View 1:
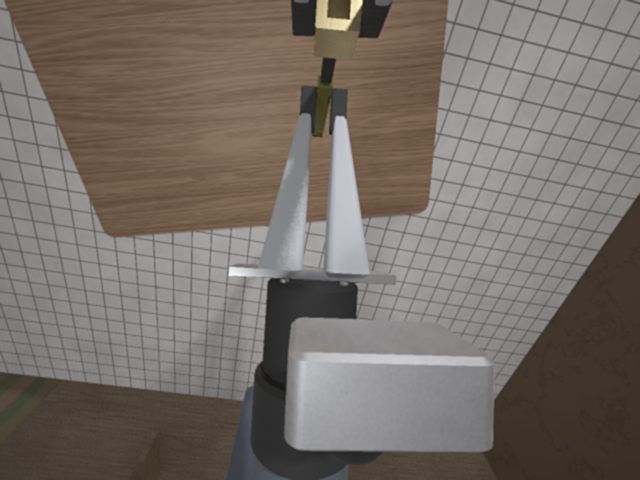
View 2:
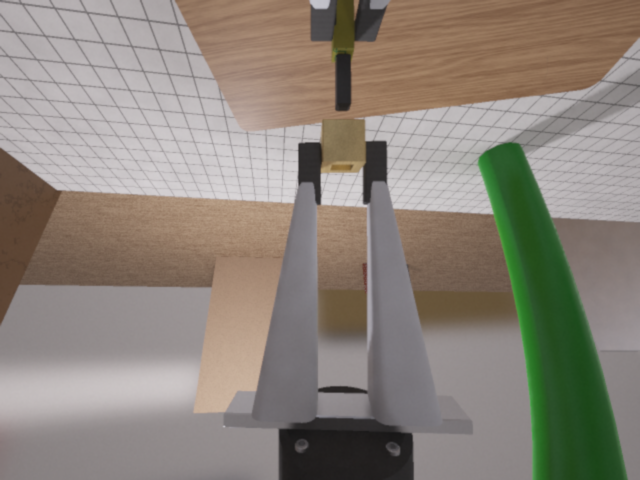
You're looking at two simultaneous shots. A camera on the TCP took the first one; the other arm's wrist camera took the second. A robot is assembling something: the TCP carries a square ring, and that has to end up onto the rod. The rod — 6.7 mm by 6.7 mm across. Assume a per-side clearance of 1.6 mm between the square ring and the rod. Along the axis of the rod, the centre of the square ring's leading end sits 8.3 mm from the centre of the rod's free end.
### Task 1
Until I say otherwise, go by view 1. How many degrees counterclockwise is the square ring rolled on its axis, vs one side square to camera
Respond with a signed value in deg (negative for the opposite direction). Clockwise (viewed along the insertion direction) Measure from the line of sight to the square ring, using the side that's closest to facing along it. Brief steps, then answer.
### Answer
Across its leading end, its midline runs from (314, 37) to (352, 40)
Square to the camera, that would run from (314, 35) to (352, 42)
So it's rolled about 6° counterclockwise
=> 6

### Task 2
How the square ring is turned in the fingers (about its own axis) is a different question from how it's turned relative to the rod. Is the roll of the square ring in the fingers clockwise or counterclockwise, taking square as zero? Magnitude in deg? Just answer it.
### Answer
Clockwise, 4°
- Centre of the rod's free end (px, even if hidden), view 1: (330, 51)
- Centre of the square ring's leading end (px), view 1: (333, 39)
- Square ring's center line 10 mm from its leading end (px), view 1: (336, 23)
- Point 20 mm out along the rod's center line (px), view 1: (335, 21)
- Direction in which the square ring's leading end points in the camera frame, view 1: [-0.04, -0.01, 1.00]
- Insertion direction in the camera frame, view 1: [-0.04, -0.01, 1.00]
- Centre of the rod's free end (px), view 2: (343, 109)
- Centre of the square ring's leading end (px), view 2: (341, 128)
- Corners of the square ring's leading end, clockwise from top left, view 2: (321, 118), (365, 118), (357, 136), (320, 136)
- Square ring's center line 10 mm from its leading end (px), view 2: (341, 149)
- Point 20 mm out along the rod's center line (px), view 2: (343, 152)
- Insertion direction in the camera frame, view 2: [0.00, -1.00, 0.03]
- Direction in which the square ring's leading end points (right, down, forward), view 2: [0.00, -1.00, 0.03]
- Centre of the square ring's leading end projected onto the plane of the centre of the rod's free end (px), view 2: (341, 110)
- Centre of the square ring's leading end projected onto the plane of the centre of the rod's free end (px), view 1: (331, 50)
